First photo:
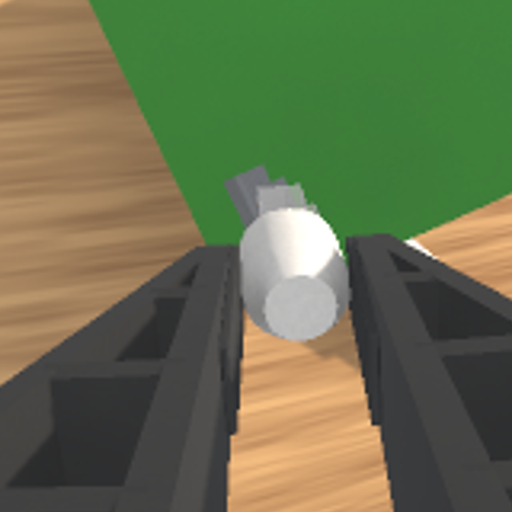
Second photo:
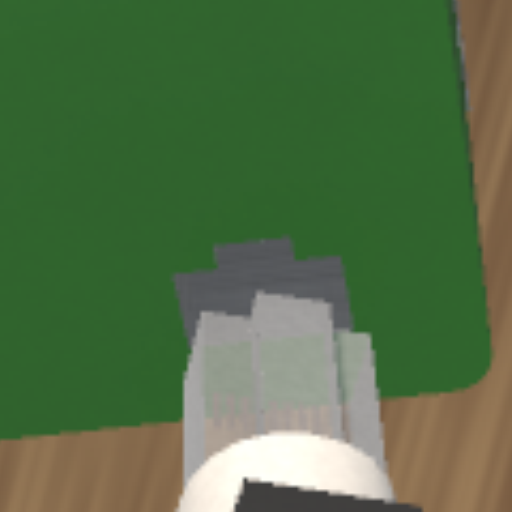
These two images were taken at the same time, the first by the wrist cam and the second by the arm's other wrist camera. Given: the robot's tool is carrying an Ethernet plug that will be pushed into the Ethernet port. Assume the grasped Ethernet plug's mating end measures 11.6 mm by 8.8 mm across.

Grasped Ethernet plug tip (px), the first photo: (281, 221)
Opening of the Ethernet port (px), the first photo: (258, 205)
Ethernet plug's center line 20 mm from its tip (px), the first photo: (291, 265)
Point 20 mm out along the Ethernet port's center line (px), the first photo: (257, 241)
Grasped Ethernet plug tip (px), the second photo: (276, 358)
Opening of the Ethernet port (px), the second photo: (263, 302)
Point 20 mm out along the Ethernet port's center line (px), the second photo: (261, 506)
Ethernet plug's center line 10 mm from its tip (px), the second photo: (282, 458)
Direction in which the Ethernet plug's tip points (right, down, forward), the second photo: [-0.04, -0.52, 0.85]
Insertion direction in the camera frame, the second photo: [0.00, -0.56, 0.83]
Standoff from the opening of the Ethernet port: 0.0097 m
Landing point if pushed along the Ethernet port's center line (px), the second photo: (276, 265)
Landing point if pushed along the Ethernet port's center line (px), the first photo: (280, 205)
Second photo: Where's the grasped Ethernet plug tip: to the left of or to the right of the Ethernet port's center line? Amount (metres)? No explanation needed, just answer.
0.0009 m right
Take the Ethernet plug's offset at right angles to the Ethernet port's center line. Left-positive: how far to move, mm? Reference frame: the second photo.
0.9 mm
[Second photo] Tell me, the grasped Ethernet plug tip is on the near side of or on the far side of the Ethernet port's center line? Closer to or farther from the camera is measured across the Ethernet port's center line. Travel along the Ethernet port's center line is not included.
Near side
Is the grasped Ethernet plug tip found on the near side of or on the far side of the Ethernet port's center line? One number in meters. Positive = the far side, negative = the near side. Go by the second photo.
-0.0035
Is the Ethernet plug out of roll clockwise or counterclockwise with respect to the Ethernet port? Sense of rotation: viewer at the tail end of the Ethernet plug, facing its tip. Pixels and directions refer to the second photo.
Clockwise
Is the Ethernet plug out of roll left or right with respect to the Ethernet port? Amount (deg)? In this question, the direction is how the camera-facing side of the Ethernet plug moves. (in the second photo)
21 deg right
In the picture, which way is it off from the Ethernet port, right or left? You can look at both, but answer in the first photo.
right
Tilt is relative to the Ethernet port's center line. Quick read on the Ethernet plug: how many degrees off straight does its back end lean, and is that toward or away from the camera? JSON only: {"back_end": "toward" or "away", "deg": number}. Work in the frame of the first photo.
{"back_end": "away", "deg": 2}
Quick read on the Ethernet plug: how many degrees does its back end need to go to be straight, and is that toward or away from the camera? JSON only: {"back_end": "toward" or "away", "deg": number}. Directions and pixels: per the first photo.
{"back_end": "toward", "deg": 2}
